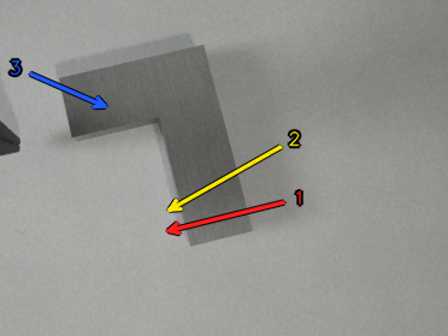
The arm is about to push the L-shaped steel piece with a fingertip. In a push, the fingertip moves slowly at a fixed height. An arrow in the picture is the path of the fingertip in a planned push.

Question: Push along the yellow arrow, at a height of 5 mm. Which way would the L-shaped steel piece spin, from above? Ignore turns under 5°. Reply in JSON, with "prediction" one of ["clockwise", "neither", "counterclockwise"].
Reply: {"prediction": "clockwise"}
